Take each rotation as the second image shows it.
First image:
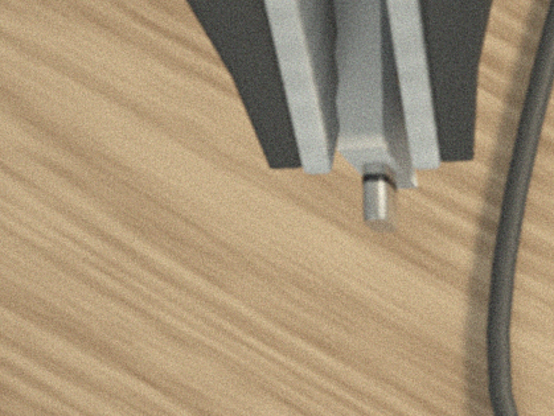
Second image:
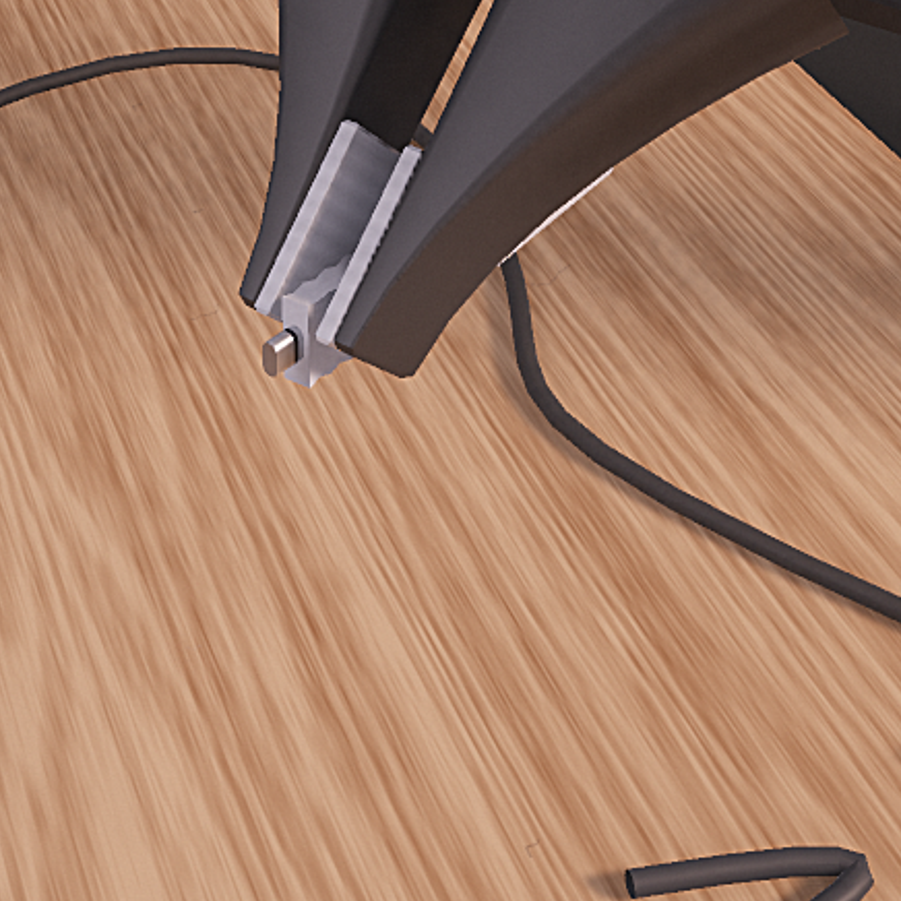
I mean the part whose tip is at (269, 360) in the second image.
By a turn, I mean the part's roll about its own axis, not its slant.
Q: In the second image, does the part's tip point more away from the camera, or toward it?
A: toward
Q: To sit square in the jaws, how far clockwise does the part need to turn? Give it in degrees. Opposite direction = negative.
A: 6
